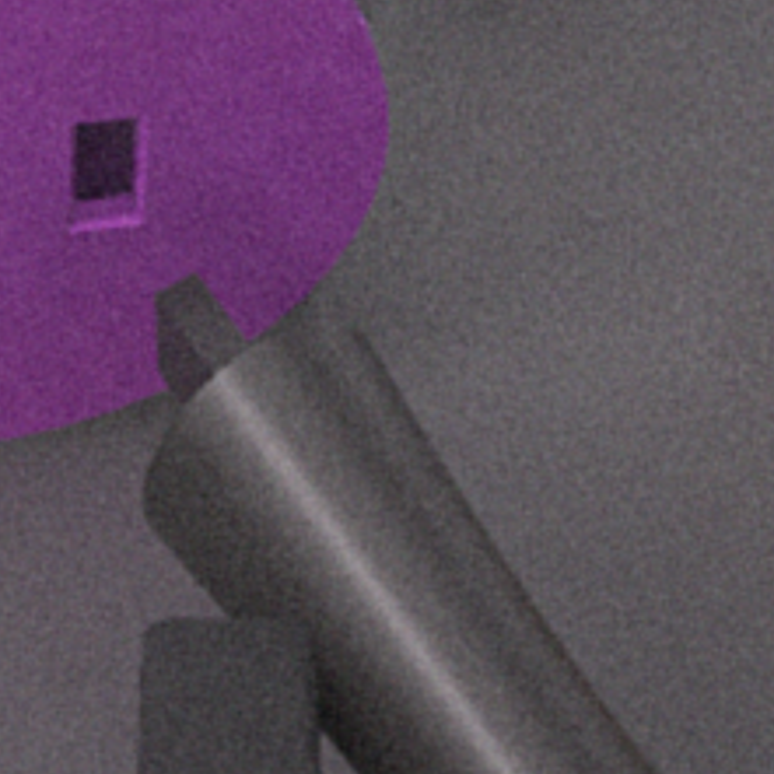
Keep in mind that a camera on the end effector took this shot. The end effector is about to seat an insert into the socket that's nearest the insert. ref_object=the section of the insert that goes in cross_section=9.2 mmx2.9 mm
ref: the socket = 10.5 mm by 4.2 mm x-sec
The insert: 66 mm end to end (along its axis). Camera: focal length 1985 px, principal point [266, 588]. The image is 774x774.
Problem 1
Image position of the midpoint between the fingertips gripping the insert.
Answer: [555, 688]
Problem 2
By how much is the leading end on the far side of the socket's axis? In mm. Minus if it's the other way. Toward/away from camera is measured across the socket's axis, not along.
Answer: -2
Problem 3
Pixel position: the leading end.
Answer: [175, 322]
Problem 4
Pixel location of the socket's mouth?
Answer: [107, 176]
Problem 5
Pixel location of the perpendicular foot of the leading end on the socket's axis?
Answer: [146, 349]
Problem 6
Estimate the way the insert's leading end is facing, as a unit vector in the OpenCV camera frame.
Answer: [-0.54, -0.77, 0.33]
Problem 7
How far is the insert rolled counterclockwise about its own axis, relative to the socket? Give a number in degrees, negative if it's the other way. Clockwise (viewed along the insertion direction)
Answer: +4
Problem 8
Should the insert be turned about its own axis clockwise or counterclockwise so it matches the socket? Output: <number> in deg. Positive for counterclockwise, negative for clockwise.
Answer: -4
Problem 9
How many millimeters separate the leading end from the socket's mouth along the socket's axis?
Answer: 14 mm
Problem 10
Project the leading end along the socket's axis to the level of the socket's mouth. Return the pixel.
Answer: [134, 147]
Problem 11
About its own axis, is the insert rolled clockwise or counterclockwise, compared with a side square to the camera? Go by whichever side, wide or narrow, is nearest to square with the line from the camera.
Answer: Clockwise
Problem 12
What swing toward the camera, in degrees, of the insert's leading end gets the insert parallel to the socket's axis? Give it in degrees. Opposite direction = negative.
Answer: -3
